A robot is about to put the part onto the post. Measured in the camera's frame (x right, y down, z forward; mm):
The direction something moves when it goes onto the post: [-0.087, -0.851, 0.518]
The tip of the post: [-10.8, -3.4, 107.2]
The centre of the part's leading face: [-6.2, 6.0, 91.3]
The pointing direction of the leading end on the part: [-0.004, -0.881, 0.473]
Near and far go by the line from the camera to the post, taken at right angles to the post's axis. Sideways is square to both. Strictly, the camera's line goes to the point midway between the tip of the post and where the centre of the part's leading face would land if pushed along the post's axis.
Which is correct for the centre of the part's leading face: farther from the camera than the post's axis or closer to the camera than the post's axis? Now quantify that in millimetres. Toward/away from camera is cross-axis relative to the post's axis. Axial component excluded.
closer, 8.8 mm
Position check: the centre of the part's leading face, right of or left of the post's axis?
right
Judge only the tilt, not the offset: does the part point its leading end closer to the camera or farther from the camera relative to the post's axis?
closer
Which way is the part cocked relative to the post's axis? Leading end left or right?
right
